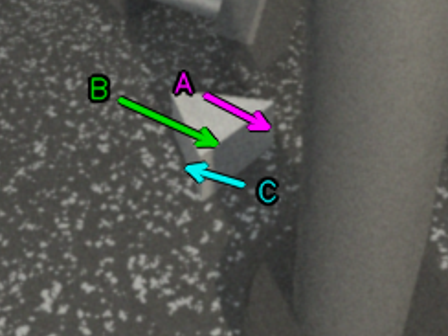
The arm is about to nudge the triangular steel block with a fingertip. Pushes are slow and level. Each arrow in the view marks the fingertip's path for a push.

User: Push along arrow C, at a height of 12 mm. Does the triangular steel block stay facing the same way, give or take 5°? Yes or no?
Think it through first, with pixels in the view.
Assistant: The push goes from (242, 184) to (188, 168).
In the view, it goes mostly left.
The center of mass is at (216, 136). Projected to the push's height, it's at (216, 143).
The push's line passes below the center of mass.
Pushing left, below the center of mass, turns it clockwise.
Answer: No
